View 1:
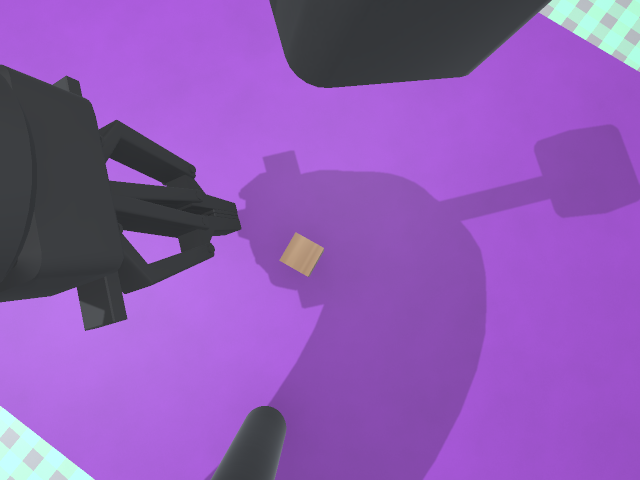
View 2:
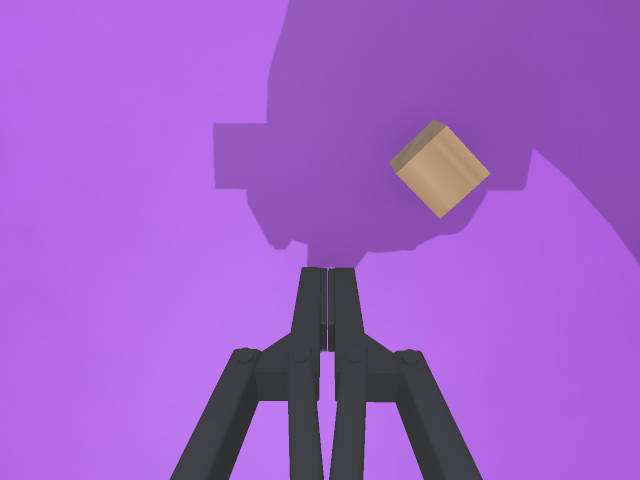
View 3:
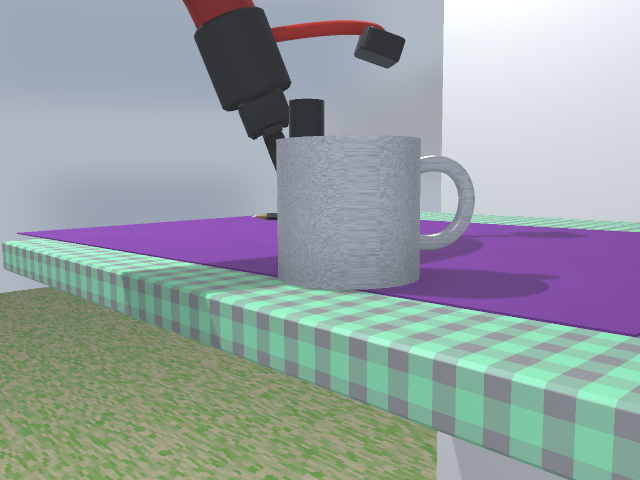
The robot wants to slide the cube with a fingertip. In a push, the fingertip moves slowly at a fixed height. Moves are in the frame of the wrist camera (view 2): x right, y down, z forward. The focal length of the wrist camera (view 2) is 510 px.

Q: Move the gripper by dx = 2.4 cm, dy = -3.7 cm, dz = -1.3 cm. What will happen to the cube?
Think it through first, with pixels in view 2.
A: The push goes from [327, 282] to [405, 168].
In view 2, it goes mostly up.
The center of mass is at [436, 167].
The push's line passes left of the center of mass.
Pushing up, left of the center of mass, turns it clockwise.
Answer: It slides, and turns clockwise by about 35° (seen from above).

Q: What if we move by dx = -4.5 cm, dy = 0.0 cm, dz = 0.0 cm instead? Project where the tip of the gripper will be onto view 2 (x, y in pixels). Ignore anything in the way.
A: [194, 282]
